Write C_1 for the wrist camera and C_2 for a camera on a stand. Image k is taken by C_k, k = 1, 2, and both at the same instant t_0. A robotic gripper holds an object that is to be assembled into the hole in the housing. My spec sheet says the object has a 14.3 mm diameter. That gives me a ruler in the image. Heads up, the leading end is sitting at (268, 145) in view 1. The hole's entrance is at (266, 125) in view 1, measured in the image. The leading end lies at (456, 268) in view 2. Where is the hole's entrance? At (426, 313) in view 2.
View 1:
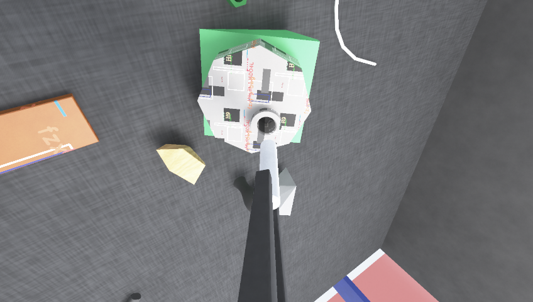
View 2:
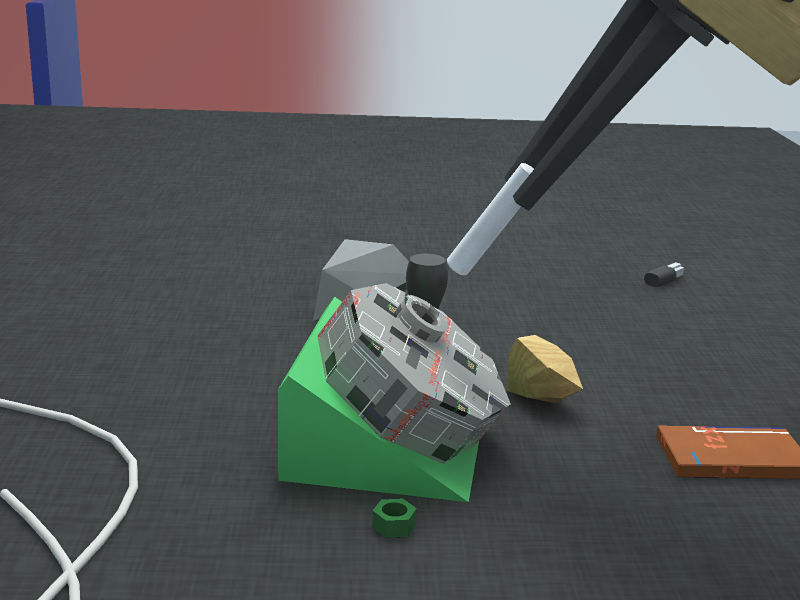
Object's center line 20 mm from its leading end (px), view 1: (268, 159)
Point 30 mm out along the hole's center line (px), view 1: (266, 141)
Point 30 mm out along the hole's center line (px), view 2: (457, 274)
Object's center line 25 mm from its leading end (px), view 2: (482, 234)
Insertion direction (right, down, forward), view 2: [-0.57, 0.73, 0.37]
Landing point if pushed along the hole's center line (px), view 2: (423, 309)
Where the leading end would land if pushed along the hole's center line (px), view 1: (268, 128)
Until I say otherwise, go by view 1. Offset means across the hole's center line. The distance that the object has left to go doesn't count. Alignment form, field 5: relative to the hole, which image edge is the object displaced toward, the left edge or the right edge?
Right edge
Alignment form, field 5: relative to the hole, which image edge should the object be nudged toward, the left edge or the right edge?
Left edge
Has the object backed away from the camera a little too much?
Yes
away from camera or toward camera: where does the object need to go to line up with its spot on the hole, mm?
toward camera, 3 mm
